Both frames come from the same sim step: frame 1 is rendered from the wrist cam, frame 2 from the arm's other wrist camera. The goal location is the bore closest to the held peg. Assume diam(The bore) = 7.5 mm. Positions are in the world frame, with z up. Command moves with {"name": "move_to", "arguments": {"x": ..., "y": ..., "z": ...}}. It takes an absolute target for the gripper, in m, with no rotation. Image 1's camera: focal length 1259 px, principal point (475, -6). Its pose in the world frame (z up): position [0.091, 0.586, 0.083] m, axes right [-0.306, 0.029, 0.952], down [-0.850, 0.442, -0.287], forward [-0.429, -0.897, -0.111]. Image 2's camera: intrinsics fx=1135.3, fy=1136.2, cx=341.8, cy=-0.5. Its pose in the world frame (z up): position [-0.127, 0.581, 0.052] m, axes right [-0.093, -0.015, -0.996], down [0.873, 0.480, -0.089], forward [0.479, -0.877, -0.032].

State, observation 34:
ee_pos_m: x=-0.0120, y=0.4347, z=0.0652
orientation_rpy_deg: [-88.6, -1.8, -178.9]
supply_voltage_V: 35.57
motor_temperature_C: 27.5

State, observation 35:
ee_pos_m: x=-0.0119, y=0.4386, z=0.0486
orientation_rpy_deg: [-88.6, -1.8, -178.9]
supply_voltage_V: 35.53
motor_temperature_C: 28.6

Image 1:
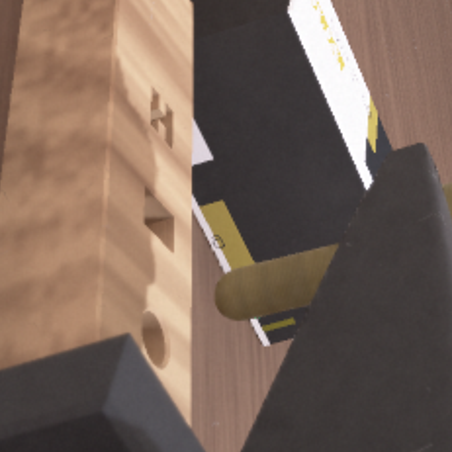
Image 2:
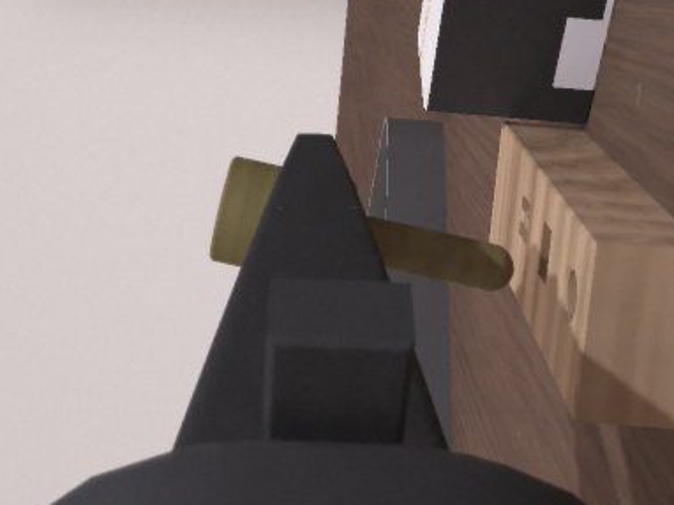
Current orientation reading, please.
[-88.6, -1.8, -178.9]
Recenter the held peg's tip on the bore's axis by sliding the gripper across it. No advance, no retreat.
{"name": "move_to", "arguments": {"x": -0.0122, "y": 0.4427, "z": 0.0486}}
